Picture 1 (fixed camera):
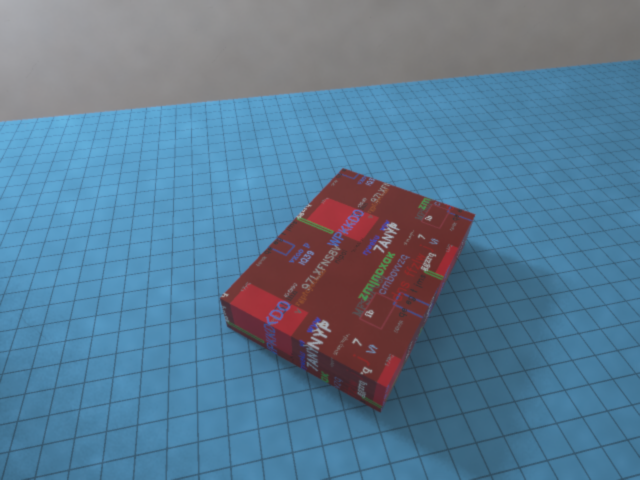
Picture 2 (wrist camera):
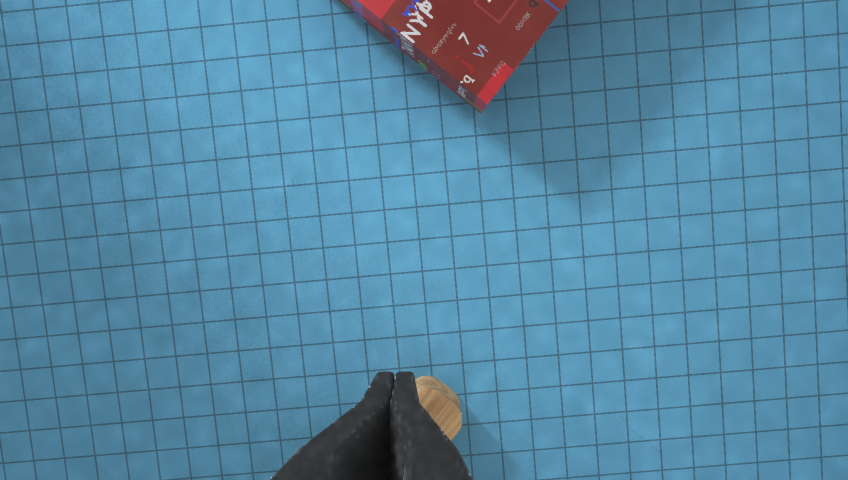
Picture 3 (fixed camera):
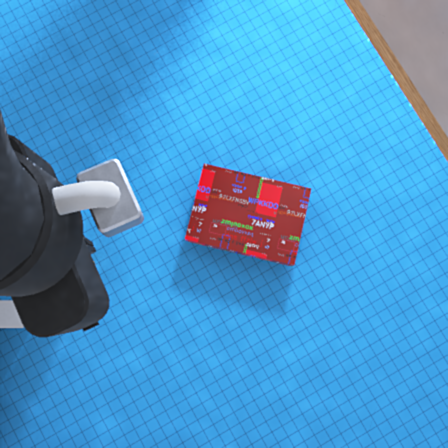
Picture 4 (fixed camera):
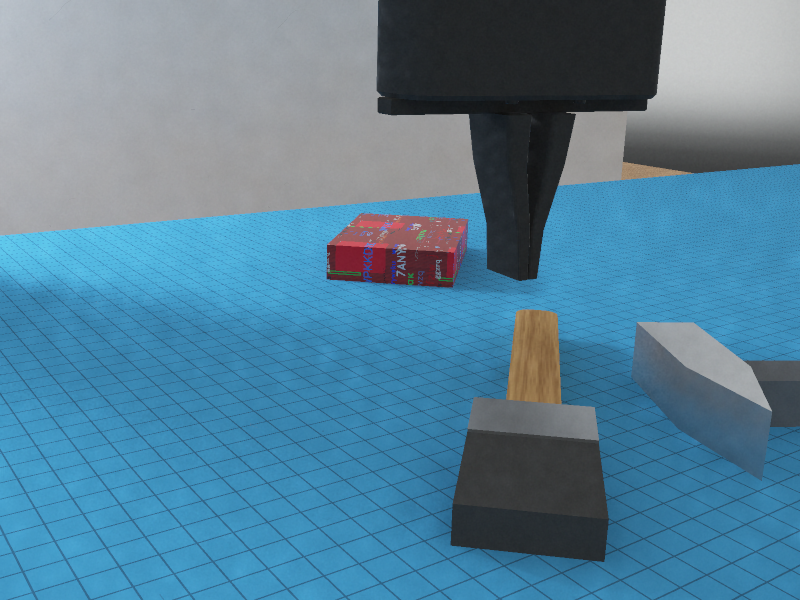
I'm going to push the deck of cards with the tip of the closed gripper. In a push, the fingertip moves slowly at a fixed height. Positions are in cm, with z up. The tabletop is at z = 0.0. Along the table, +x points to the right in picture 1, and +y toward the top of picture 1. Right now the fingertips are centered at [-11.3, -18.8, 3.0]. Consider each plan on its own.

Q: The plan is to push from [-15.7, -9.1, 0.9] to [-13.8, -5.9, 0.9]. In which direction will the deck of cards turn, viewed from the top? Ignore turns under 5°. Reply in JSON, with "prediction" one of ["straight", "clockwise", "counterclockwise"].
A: {"prediction": "clockwise"}

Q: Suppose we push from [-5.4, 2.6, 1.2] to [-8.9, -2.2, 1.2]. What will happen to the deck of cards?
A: It slides along with almost no turn.
